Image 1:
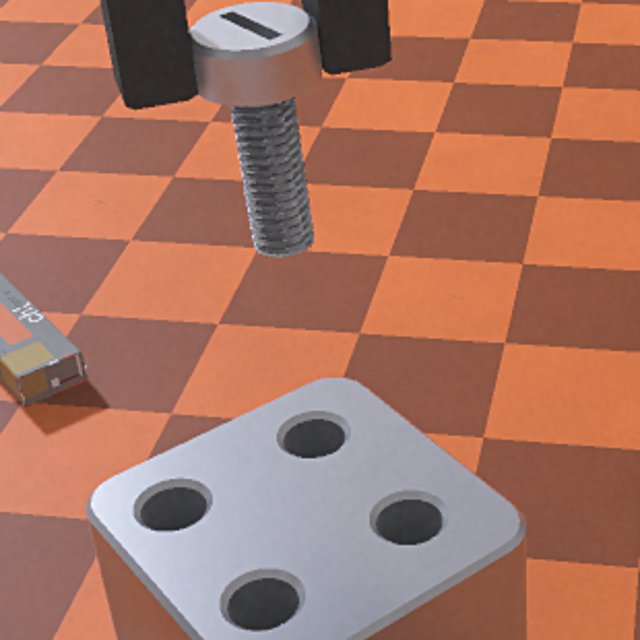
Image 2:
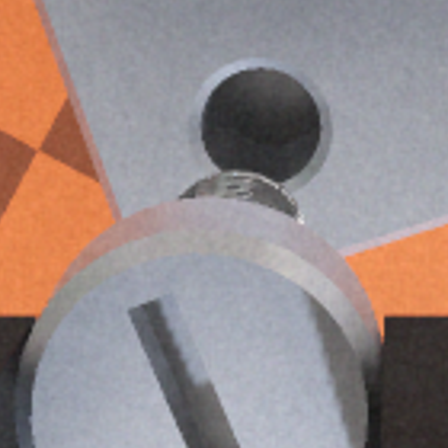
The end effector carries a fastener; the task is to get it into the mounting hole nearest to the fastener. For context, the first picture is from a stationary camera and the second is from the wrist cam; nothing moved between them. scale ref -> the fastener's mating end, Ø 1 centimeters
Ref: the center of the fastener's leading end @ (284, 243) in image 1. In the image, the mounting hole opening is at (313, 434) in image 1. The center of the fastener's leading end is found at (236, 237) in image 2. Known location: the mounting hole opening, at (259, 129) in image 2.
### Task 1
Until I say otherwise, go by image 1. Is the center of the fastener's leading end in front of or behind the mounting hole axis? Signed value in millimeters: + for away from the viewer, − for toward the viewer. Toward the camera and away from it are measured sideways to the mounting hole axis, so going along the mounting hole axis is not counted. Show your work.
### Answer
Tip at (284, 243), mounting hole at (313, 434)
Gap along the axis ≈ 39.6 mm
Pushed straight in, it lands at (307, 435)
Its miss has a component of 0.5 px toward the viewer
Scale that way ≈ 3.58 px/mm
Offset = 0.5 / 3.58 = 0.1 mm
So: -0.1
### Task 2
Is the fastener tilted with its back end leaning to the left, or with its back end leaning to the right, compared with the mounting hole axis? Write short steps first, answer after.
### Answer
Tip at (284, 243)
30 mm back along its center line: (257, 71)
If it were straight, that would be at (264, 70)
The difference has a component of 6.5 px to the left
At about 6.83 px/mm, that's 6.5 / 6.83 = 1.0 mm
Its back end leans asin(1.0 / 30) = 2° that way, so its tip points to the right
So: Left
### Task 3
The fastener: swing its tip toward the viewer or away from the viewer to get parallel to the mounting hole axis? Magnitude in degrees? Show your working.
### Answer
Tip at (284, 243)
30 mm back along its center line: (257, 71)
If it were straight, that would be at (264, 70)
The difference has a component of 0.6 px toward the viewer
At about 2.81 px/mm, that's 0.6 / 2.81 = 0.2 mm
Its back end leans asin(0.2 / 30) = 0° that way
So: 0°
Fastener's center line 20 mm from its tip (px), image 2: (219, 318)
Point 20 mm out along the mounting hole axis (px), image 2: (242, 176)
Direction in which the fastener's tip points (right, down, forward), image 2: [-0.03, -0.17, 0.99]
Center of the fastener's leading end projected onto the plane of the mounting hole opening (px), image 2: (272, 130)
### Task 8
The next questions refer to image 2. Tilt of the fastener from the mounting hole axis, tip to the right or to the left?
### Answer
Left
